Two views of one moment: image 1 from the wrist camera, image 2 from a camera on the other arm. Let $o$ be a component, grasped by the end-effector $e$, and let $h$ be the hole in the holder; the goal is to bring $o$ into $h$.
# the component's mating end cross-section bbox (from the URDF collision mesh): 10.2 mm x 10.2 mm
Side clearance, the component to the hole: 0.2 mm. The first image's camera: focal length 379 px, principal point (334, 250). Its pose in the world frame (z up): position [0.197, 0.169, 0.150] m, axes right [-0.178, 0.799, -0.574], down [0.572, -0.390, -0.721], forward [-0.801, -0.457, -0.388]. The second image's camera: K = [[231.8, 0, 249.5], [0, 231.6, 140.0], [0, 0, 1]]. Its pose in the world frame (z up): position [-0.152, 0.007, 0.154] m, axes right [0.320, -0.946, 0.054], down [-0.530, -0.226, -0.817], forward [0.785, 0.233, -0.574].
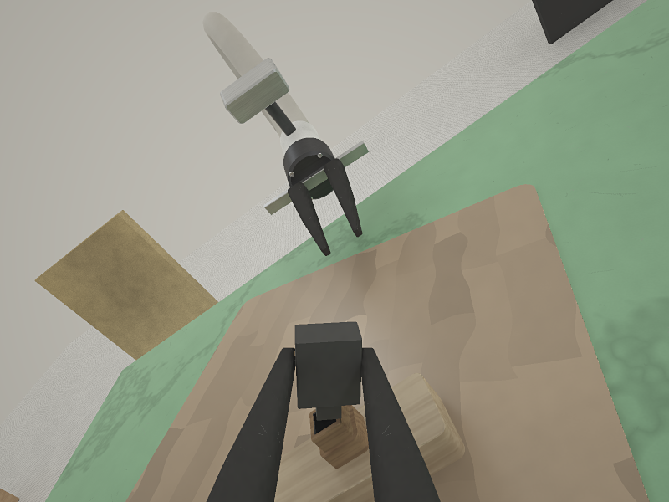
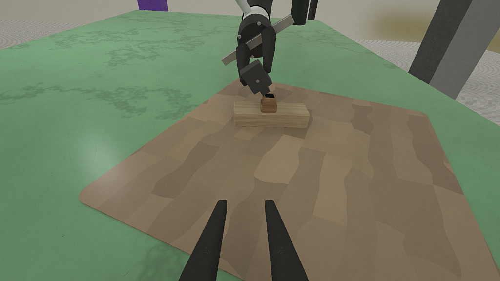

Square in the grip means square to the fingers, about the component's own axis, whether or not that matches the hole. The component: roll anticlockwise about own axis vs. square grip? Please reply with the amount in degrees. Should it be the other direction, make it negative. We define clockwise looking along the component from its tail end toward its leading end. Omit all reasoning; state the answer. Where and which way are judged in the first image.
6

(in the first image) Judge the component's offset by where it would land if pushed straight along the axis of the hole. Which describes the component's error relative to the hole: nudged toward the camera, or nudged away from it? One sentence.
It's nudged toward the camera.

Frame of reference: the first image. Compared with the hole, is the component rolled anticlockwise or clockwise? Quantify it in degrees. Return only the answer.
0 degrees

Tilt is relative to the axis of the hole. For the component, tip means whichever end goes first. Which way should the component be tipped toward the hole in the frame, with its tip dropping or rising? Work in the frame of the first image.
rising

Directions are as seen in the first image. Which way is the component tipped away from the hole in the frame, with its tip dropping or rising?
dropping

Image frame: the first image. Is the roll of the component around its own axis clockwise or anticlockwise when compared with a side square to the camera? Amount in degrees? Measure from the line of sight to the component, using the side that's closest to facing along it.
Anticlockwise, 5 degrees

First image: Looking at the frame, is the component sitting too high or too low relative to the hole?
Too high

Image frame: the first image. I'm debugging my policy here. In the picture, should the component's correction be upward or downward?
Downward

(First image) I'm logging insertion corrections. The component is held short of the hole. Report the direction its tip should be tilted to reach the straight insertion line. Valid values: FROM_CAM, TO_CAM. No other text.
TO_CAM
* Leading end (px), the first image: (328, 411)
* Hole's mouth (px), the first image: (324, 417)
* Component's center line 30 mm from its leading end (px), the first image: (327, 349)
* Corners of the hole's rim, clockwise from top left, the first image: (313, 414), (332, 401), (335, 421), (315, 433)
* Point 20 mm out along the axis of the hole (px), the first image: (295, 390)
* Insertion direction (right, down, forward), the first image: [0.57, 0.72, 0.39]
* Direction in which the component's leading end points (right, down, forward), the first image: [0.00, 0.94, 0.33]
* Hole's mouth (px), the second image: (269, 95)
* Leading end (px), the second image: (266, 91)
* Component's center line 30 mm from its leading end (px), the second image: (253, 72)
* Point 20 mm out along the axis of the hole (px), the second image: (271, 79)
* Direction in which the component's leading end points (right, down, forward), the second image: [0.54, 0.63, 0.56]
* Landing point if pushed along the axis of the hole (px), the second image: (265, 94)
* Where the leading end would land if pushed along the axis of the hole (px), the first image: (333, 416)
